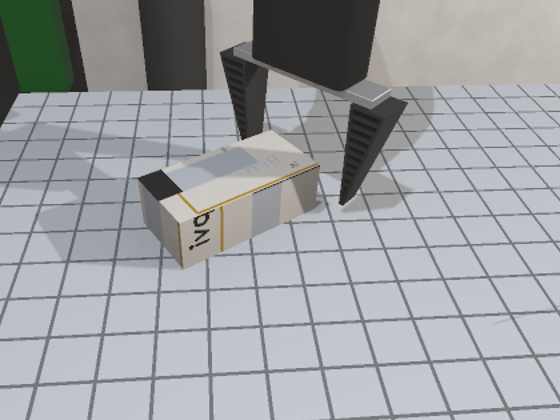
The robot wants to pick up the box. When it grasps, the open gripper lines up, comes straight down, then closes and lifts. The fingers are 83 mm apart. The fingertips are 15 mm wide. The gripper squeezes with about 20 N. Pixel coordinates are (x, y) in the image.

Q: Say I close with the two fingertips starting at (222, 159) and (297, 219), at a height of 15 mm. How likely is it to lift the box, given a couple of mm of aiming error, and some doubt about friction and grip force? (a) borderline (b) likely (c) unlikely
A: b
